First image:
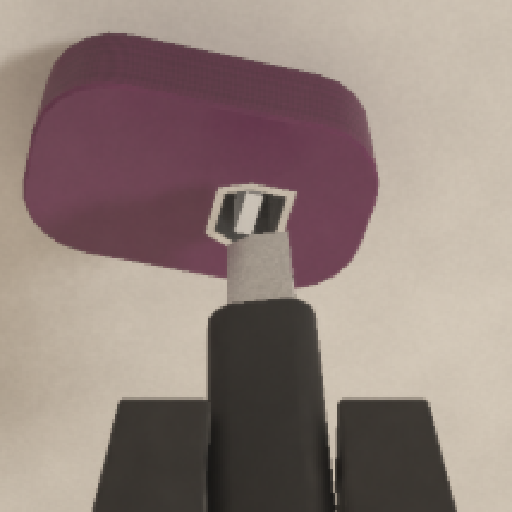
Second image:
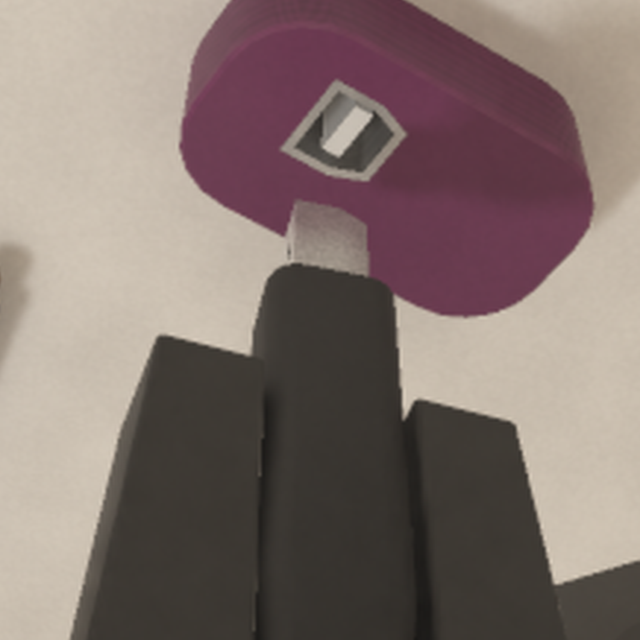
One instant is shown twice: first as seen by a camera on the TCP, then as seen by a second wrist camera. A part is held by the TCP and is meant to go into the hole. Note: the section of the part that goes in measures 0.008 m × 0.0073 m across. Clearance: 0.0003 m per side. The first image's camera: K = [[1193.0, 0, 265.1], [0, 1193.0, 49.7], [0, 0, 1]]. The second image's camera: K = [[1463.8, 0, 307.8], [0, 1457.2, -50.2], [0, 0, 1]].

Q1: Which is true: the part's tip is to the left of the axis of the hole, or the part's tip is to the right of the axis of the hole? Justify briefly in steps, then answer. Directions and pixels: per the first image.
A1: Tip at (260, 258), hole at (248, 217)
Gap along the axis ≈ 13.1 mm
Pushed straight in, it lands at (258, 194)
Its miss has a component of 10.0 px to the right
Scale that way ≈ 7.78 px/mm
Offset = 10.0 / 7.78 = 1.3 mm
=> Right
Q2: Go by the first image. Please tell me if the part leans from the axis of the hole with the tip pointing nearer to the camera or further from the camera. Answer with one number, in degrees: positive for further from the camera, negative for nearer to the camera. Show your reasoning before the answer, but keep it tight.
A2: If it were straight, the part would be seen about 38° from end-on
It's seen about 43° from end-on
Its back end leans 43 - 38 = 5° further from the camera, so its tip points nearer to the camera
=> -5
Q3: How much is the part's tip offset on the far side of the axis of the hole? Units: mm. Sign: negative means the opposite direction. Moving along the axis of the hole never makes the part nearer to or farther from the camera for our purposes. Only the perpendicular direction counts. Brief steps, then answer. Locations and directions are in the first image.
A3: The first image: tip at (260, 258), hole at (248, 217)
The second image: tip at (323, 239), hole at (347, 136)
Let g be the gap along the axis, d the offset away from the first image's camera, and s the offset to the right in the first image
s ≈ 1.3 mm
In the first image it looks 4.8 mm out along the axis: 0.59 g + 0.81 d - 0.01 s = 4.8
In the second image it looks 10.0 mm out along the axis: 0.58 g - 0.77 d - 0.26 s = 10.0
Solving: g = 13.1 mm, d = -3.6 mm
=> -3.6
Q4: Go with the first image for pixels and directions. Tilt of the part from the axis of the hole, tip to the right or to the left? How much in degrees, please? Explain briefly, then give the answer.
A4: Tip at (260, 258)
30 mm back along its center line: (270, 471)
If it were straight, that would be at (265, 452)
The difference has a component of 4.9 px to the right
At about 10.36 px/mm, that's 4.9 / 10.36 = 0.5 mm
Its back end leans asin(0.5 / 30) = 1° that way, so its tip points to the left
=> Left, 1 degree
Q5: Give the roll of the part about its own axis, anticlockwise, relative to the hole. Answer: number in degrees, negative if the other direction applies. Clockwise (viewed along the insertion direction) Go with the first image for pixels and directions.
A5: +20
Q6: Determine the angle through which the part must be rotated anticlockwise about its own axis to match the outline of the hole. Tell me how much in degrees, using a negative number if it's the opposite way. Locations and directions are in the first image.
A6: -20
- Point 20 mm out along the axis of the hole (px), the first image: (250, 321)
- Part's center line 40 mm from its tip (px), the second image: (323, 555)
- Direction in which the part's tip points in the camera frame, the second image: [0.01, -0.39, 0.92]
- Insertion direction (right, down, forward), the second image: [0.02, -0.47, 0.88]
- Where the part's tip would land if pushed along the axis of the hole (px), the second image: (324, 159)
